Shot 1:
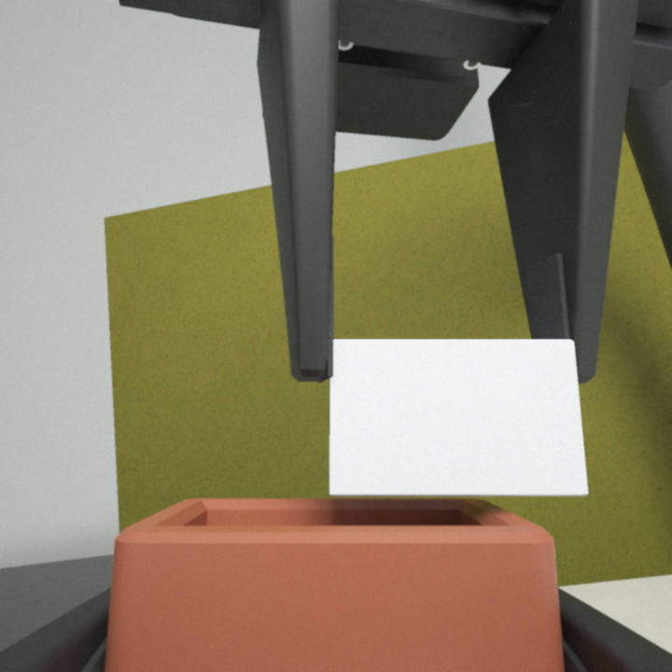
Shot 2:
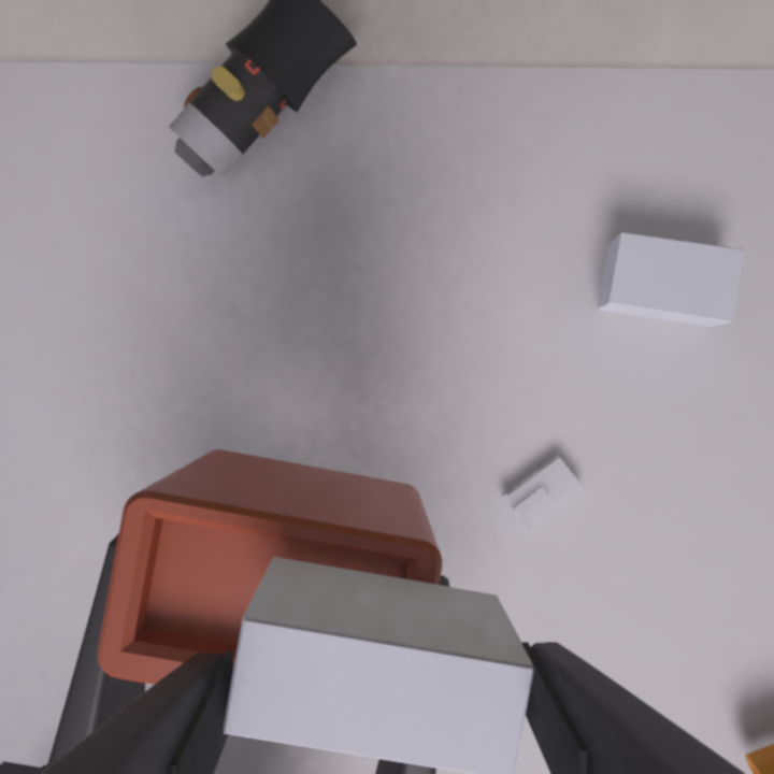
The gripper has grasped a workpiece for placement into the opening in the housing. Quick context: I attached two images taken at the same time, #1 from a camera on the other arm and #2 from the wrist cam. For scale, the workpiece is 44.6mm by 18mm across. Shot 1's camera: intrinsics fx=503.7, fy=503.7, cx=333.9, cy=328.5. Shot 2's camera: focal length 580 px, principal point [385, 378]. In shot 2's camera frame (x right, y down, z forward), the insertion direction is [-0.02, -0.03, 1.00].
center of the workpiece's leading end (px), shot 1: [447, 490]
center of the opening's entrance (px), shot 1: [333, 510]
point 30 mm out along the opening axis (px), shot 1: [333, 349]
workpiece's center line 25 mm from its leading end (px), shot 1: [442, 359]
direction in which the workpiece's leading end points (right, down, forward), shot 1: [0.00, 0.98, -0.19]
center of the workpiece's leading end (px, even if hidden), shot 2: [377, 619]
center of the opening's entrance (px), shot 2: [269, 605]
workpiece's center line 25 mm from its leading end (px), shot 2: [378, 691]
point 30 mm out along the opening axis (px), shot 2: [234, 688]
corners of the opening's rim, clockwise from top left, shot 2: [152, 519], [408, 566], [384, 689], [129, 644]
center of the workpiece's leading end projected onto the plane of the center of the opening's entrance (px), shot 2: [377, 612]
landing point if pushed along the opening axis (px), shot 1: [448, 508]

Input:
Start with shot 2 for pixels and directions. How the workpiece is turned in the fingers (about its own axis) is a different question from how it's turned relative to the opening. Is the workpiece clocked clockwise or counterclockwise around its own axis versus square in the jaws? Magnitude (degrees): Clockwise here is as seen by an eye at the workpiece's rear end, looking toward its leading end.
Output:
clockwise, 11°

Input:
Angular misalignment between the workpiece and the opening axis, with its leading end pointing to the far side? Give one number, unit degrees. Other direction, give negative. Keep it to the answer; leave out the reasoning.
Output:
0

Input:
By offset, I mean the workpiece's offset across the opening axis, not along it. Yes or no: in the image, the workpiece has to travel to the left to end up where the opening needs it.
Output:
Yes
